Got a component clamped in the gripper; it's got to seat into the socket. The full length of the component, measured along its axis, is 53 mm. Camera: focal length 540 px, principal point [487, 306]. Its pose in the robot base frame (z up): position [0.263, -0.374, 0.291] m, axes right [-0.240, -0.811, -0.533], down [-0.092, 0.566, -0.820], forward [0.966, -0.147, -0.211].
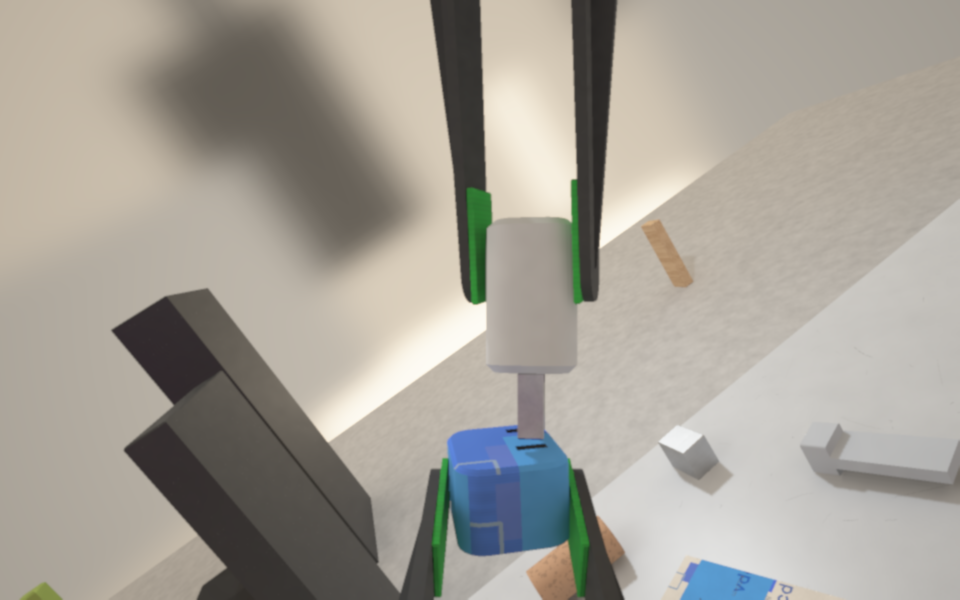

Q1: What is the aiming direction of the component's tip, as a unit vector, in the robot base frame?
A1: [-0.15, 0.58, -0.80]
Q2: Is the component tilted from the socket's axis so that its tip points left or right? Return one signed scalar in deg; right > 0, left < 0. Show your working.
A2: Tip at [531, 434]
50 mm back along its center line: [532, 238]
If it were straight, that would be at [524, 235]
The difference has a component of 8.1 px right
At about 4.01 px/mm, that's 8.1 / 4.01 = 2.0 mm
Its tail end leans asin(2.0 / 50) = 2° that way, so its tip points left
Answer: -2
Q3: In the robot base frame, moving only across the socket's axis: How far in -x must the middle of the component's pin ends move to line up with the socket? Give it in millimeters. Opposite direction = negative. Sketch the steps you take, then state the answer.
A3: Move right ≈ -1.6 mm, along [-0.30, -0.82, -0.49]
Move away from the camera ≈ 1.4 mm, along [0.95, -0.26, -0.15]
x: -1.6 × -0.3 + 1.4 × 0.95 = 1.8 mm
Answer: -1.8
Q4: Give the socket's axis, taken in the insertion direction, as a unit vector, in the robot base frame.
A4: [0.00, 0.51, -0.86]
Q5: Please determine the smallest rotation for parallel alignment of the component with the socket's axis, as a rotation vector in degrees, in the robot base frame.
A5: [-5, -7, -4]
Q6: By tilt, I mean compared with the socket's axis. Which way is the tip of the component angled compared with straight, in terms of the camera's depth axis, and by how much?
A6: Toward the camera, 10°
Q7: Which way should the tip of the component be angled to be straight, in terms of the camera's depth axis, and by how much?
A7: Away from the camera, 10°
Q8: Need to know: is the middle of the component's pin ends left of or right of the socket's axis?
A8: right
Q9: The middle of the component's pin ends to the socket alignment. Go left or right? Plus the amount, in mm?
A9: left, 1.6 mm
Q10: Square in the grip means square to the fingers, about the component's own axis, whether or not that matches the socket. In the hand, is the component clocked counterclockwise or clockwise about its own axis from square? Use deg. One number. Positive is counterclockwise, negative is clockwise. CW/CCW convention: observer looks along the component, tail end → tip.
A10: +12
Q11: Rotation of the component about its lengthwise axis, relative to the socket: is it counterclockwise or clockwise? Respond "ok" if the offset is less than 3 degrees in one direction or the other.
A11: clockwise
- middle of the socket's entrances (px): [525, 438]
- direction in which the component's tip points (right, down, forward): [-0.01, 1.00, -0.06]
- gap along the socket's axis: 1.4 mm
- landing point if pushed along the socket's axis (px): [531, 439]
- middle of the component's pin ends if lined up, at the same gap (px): [525, 432]
